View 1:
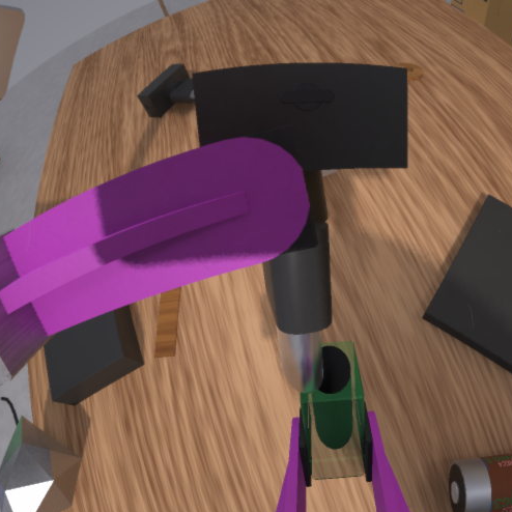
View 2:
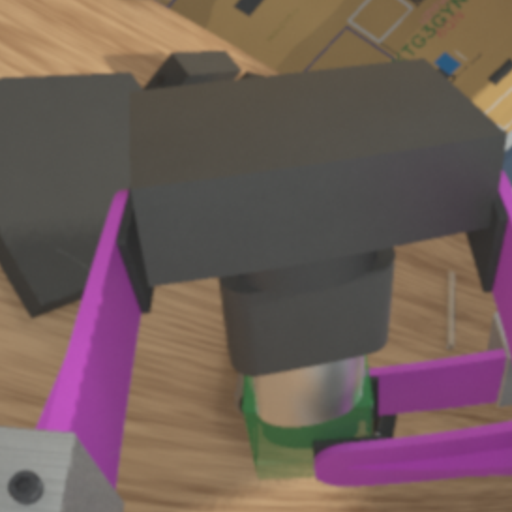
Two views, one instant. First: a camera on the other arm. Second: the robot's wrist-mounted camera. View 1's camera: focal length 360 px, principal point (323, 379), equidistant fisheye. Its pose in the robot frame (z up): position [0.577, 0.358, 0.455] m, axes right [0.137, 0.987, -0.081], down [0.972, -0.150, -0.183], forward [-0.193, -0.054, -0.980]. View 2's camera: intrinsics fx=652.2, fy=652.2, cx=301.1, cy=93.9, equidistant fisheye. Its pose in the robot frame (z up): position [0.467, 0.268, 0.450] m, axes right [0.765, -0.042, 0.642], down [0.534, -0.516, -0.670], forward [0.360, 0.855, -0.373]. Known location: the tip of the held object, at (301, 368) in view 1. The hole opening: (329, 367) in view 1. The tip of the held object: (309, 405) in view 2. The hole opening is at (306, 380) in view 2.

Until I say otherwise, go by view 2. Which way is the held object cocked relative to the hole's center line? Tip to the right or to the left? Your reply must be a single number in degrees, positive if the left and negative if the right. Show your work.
Tip at (309, 405)
50 mm back along its center line: (306, 232)
If it were straight, that would be at (295, 238)
The difference has a component of 11.4 px to the right
At about 5.7 px/mm, that's 11.4 / 5.7 = 2.0 mm
Its back end leans asin(2.0 / 50) = 2° that way, so its tip points to the left
Answer: 2
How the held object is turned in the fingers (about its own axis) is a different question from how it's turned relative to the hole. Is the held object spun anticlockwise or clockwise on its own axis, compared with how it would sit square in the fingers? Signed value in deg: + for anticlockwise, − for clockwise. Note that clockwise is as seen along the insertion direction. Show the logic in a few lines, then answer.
Across its tip, its midline runs from (260, 415) to (357, 395)
Square in the fingers, that would run from (260, 407) to (359, 403)
So it's rolled about 13° anticlockwise
Answer: 13
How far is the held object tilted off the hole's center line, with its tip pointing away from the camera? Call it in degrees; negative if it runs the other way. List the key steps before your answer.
If it were straight, the held object would be seen about 36° from end-on
It's seen about 38° from end-on
Its back end leans 38 - 36 = 2° further from the camera, so its tip points nearer to the camera
Answer: -2
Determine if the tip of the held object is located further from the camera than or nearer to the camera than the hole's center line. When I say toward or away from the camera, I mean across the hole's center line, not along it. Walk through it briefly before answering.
View 2: tip at (309, 405), hole at (306, 380)
View 1: tip at (301, 368), hole at (329, 367)
Let g be the gap along the axis, d the offset away from view 2's camera, and s the offset to the right in view 2
s ≈ 0.3 mm
In view 2 it looks -5.9 mm out along the axis: 0.62 g + 0.79 d = -5.9
In view 1 it looks 0.3 mm out along the axis: 0.83 g + 0.02 d - 0.56 s = 0.3
Solving: g = 0.8 mm, d = -8.1 mm
Answer: Nearer
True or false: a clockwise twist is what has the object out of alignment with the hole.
False
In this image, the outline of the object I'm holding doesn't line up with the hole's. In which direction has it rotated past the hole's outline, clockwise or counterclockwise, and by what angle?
Counterclockwise, 13°.
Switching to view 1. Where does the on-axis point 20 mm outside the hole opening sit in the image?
(324, 304)
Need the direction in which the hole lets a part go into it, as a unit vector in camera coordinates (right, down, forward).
[0.08, 0.81, 0.59]
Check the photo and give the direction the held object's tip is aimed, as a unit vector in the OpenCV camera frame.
[0.04, 0.79, 0.62]
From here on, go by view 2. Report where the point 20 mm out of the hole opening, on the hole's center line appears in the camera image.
(301, 324)
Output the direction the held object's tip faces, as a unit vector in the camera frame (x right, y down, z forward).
[0.02, 0.91, 0.42]
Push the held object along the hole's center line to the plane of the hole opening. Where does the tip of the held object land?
(309, 407)
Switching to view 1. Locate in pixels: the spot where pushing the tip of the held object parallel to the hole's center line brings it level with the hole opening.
(302, 370)
